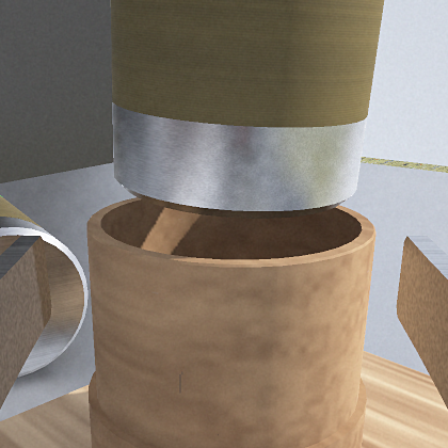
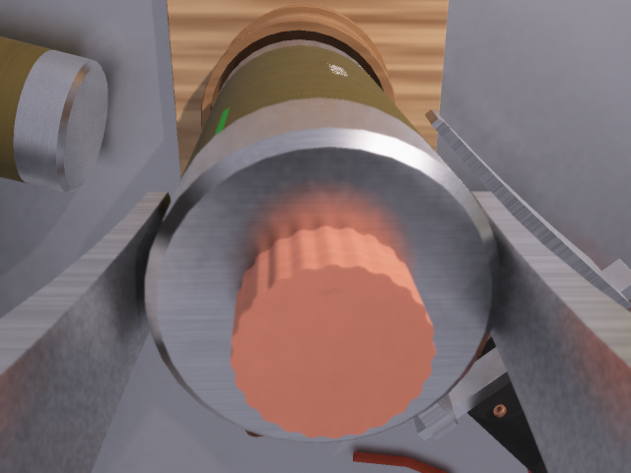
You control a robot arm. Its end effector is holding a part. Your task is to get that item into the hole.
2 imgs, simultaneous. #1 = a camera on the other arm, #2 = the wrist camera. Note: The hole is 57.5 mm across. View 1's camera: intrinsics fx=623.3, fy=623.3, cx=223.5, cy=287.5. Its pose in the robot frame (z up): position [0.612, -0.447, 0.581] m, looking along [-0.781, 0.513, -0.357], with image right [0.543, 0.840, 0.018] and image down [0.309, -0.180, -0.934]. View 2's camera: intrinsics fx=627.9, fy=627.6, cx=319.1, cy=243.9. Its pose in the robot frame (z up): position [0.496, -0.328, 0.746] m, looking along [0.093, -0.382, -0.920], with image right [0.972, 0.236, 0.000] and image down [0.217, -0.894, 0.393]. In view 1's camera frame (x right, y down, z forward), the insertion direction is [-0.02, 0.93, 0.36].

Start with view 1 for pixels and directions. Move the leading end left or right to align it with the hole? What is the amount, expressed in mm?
Left, 1 mm
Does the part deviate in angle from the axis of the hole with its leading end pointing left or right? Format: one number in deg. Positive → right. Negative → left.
-2.3
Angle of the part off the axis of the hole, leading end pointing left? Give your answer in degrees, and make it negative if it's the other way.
2.3
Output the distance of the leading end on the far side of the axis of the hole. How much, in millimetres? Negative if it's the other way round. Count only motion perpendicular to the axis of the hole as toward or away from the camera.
0
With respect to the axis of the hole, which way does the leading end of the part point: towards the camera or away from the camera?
Away
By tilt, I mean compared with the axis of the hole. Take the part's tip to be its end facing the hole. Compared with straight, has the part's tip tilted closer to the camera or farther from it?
Farther from the camera.
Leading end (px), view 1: x=234, y=184
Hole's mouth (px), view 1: x=231, y=219
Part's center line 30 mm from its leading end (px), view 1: x=244, y=37
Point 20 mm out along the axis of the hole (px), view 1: x=233, y=127
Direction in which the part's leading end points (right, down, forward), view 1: [-0.06, 0.91, 0.41]
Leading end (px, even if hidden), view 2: x=299, y=127
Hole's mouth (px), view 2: x=299, y=124
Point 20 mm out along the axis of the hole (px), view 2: x=297, y=139
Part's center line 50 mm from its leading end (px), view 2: x=306, y=176
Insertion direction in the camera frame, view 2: [0.00, -0.39, 0.92]
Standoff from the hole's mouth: 8 mm
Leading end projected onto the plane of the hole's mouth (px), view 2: x=300, y=122
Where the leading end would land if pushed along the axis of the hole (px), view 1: x=233, y=219
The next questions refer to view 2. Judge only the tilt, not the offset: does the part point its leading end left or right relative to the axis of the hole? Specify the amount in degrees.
Left, 3.7 degrees
